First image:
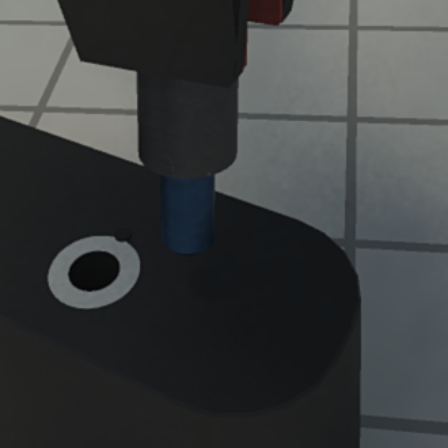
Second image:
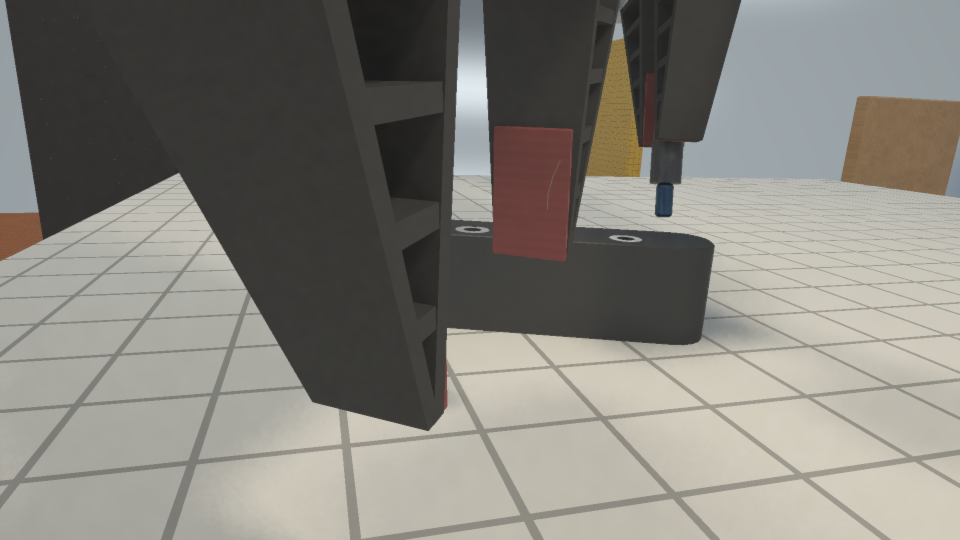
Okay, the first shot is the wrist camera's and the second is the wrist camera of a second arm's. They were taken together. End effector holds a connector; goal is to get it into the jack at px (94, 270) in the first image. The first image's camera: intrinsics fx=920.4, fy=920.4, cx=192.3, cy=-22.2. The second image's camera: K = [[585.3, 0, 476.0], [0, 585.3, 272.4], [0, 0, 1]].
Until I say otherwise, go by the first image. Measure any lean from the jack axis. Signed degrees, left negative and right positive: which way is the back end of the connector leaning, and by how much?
+7°
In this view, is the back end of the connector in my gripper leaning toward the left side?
No
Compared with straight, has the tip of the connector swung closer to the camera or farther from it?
closer
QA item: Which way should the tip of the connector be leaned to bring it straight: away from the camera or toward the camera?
The tip should be leaned 10° away from the camera.
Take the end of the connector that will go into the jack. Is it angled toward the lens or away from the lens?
Toward the lens
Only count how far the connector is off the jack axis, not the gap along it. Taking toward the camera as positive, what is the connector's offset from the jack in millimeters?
5.8 mm
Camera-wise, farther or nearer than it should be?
Nearer
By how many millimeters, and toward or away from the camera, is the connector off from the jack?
5.8 mm toward the camera.
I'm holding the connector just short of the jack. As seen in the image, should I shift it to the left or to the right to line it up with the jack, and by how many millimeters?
To the left, 10.4 mm
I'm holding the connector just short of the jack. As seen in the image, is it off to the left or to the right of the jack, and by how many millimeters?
To the right, 10.4 mm
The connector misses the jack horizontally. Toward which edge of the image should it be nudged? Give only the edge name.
left
